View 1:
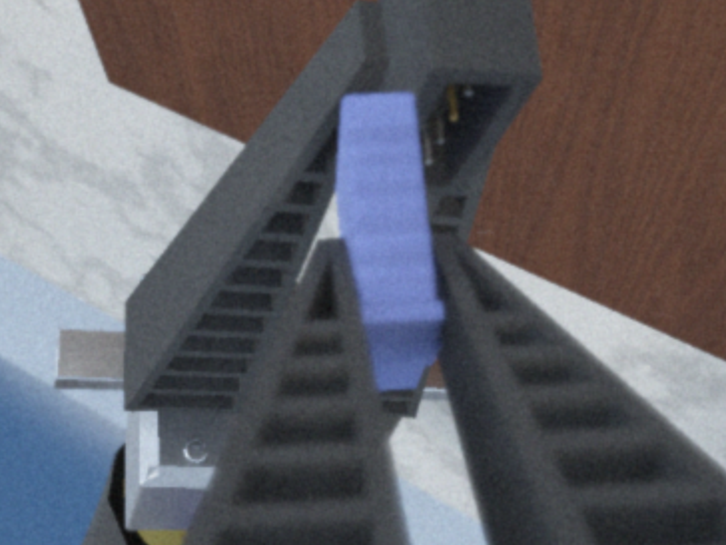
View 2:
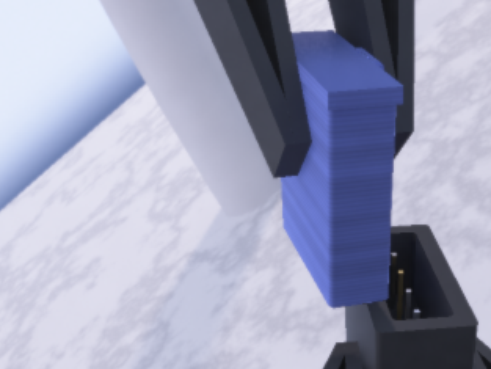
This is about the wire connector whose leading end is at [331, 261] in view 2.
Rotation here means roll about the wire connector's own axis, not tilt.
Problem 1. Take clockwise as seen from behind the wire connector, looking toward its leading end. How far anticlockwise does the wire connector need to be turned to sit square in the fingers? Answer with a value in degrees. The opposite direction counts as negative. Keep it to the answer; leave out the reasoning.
0.0
